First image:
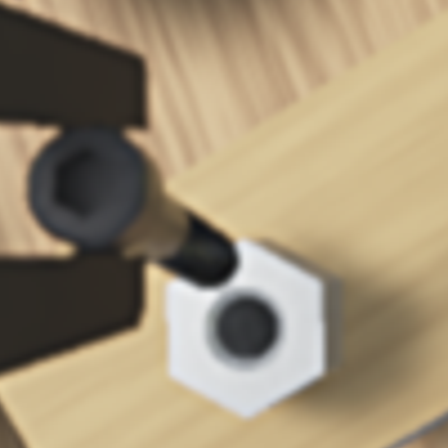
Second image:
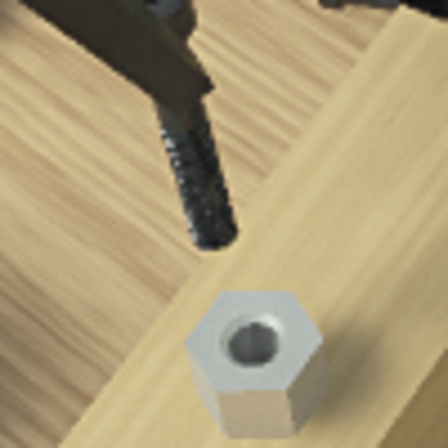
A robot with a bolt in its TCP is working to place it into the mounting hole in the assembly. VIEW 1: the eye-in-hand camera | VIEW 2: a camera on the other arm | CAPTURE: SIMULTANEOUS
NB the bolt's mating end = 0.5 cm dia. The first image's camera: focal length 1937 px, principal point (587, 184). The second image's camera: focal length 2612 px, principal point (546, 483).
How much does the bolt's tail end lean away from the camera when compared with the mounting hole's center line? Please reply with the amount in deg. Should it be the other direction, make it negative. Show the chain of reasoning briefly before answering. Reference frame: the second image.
Leading end at (215, 236)
30 mm back along its center line: (152, 5)
If it were straight, that would be at (173, 40)
The difference has a component of 42.2 px away from the camera
At about 8.12 px/mm, that's 42.2 / 8.12 = 5.2 mm
Its tail end leans asin(5.2 / 30) = 10° that way, so its leading end points toward the camera
Answer: 10
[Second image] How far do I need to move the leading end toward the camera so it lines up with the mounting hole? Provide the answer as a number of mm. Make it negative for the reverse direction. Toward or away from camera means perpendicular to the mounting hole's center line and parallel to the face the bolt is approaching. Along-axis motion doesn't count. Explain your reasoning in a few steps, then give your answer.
The second image: leading end at (215, 236), mounting hole at (253, 340)
The first image: leading end at (210, 260), mounting hole at (245, 328)
Let g be the gap along the axis, d the offset away from the second image's camera, and s the offset to the right in the second image
s ≈ -1.7 mm
In the second image it looks 11.1 mm out along the axis: 0.58 g + 0.82 d = 11.1
In the first image it looks 1.1 mm out along the axis: 0.24 g - 0.51 d - 0.82 s = 1.1
Solving: g = 11.0 mm, d = 5.8 mm
Answer: 5.8
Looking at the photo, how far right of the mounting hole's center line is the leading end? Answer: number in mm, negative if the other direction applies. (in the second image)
-1.7
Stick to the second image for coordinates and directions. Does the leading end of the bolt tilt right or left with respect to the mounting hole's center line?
Right
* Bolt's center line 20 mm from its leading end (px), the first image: (138, 216)
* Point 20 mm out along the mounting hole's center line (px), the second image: (230, 224)
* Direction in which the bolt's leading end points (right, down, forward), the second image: [0.10, 0.65, 0.76]
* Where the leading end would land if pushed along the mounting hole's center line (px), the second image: (229, 300)
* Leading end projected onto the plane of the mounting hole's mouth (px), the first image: (245, 256)
